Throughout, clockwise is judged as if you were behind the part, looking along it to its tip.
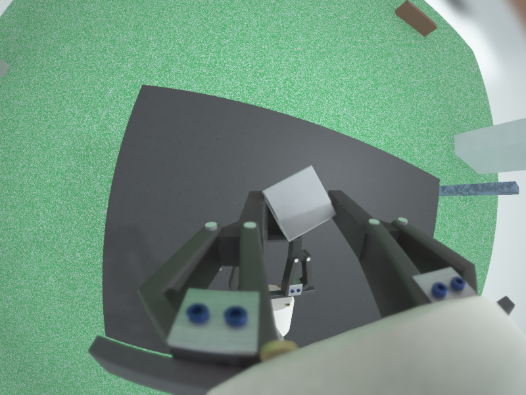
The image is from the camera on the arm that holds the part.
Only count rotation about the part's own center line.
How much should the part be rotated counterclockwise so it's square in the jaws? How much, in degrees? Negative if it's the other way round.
-27.6
